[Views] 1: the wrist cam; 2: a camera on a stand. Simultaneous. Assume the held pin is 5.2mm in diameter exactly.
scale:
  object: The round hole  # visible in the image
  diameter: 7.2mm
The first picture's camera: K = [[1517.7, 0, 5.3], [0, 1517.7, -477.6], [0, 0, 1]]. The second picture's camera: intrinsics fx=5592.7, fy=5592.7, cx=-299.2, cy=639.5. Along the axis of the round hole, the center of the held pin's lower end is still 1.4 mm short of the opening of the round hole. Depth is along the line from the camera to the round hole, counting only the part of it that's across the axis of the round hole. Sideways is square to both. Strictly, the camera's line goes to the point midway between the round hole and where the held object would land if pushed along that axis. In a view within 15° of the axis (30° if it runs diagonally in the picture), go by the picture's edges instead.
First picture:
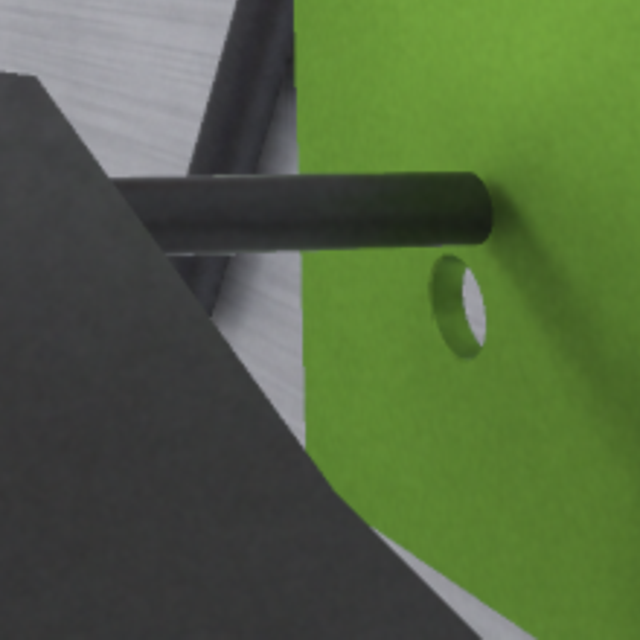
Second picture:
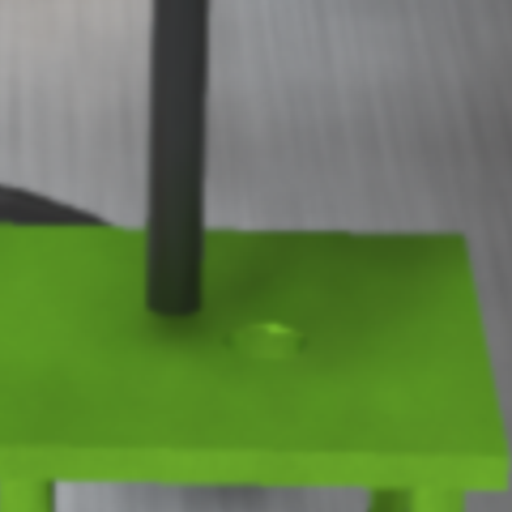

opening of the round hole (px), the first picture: (455, 307)
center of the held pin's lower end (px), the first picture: (472, 207)
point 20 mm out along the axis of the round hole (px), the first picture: (227, 323)
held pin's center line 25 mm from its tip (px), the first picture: (176, 215)
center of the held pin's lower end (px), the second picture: (173, 305)
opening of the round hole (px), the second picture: (265, 342)
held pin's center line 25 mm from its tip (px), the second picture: (179, 40)
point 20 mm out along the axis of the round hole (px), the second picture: (275, 130)
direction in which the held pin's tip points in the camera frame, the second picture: [0.01, 0.90, 0.43]
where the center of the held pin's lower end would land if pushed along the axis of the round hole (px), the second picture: (172, 319)
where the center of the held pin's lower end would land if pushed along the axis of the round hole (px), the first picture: (487, 207)
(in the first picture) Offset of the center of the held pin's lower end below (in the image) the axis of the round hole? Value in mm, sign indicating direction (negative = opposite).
-7
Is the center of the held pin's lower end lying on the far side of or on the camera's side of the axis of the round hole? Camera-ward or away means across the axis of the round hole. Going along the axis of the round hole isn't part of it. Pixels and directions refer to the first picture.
camera's side
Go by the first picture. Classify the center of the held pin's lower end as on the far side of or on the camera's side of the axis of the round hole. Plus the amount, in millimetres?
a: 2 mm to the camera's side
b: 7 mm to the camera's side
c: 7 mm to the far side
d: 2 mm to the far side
b
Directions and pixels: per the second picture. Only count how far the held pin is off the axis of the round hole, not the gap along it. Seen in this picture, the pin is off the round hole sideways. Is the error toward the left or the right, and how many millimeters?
Toward the left, 8 mm
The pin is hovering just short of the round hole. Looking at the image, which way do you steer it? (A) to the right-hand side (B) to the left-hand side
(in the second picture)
A
